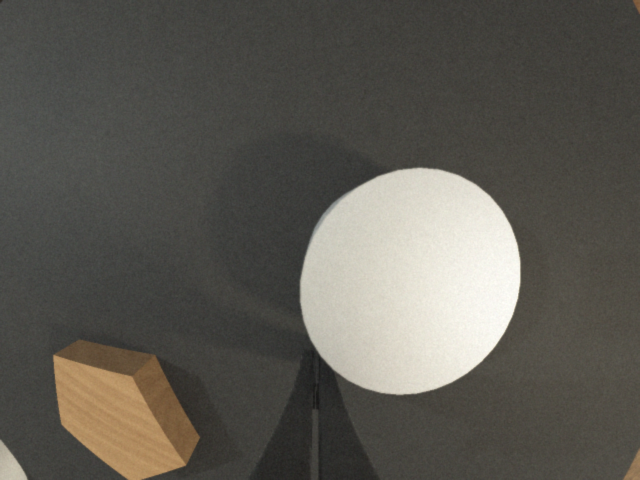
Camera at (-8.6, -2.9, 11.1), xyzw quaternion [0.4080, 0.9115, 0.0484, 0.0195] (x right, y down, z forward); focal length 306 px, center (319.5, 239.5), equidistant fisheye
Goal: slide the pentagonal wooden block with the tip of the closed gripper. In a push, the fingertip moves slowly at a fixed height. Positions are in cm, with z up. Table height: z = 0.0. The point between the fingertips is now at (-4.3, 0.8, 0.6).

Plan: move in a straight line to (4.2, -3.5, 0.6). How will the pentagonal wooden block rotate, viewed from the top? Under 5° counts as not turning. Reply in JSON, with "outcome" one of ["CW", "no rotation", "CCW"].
{"outcome": "no rotation"}
